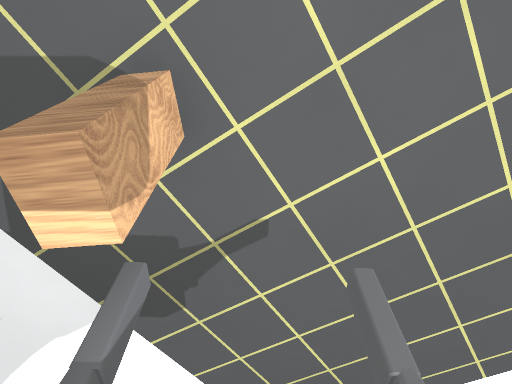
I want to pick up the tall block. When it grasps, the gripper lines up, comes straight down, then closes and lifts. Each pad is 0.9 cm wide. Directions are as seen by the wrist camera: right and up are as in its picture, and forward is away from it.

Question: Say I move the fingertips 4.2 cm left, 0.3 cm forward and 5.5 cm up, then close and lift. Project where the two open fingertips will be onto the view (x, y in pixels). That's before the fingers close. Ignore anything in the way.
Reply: (35, 121) and (230, 128)

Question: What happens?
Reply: It's held firmly, and lifts cleanly.

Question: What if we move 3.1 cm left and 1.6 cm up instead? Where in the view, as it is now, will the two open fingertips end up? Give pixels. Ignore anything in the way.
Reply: (62, 229) and (262, 235)

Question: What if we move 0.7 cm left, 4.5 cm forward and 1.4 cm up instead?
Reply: (167, 222) and (308, 226)

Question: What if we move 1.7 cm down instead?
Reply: (149, 322) and (348, 327)

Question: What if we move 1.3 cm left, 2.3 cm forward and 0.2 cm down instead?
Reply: (137, 264) and (301, 269)

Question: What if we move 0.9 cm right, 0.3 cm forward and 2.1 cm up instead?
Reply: (176, 214) and (370, 220)

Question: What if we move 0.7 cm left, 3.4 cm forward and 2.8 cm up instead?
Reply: (159, 193) and (310, 198)

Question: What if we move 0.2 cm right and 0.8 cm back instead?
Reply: (146, 280) and (361, 286)
